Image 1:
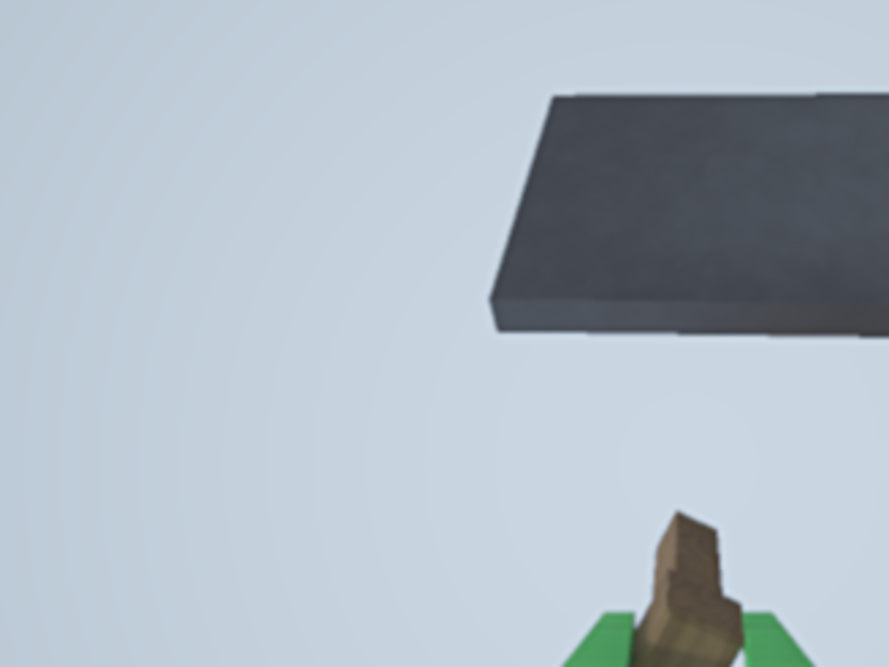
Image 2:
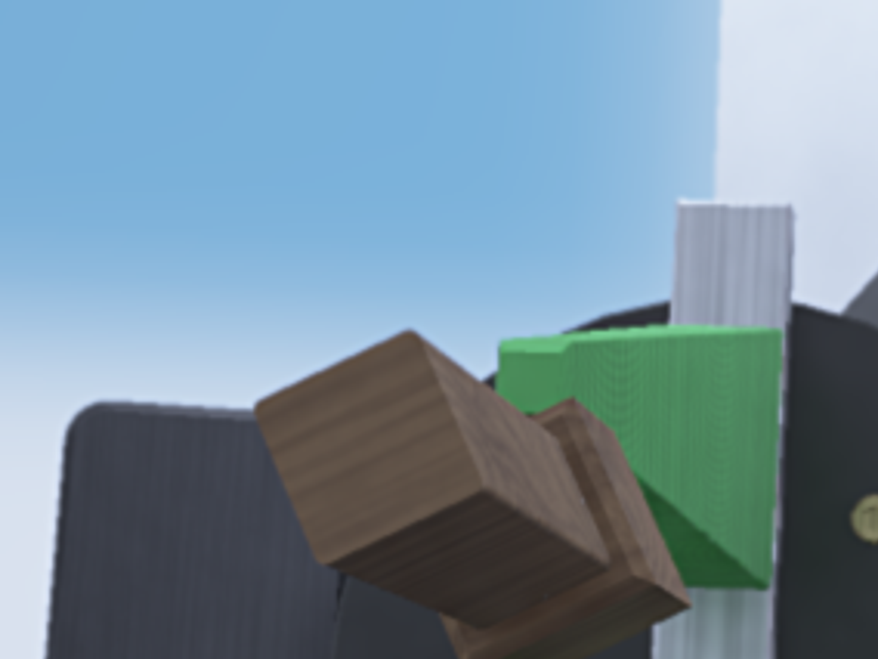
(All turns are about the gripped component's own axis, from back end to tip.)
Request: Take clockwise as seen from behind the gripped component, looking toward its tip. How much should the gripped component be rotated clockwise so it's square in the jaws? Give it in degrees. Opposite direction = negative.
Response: -27

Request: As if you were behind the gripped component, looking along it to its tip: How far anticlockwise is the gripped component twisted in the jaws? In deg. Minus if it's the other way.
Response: -27

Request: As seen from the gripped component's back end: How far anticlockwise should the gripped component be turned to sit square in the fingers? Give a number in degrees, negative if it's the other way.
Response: 27

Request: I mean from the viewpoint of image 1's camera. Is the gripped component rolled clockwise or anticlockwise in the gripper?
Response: clockwise

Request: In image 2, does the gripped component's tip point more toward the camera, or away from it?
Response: toward
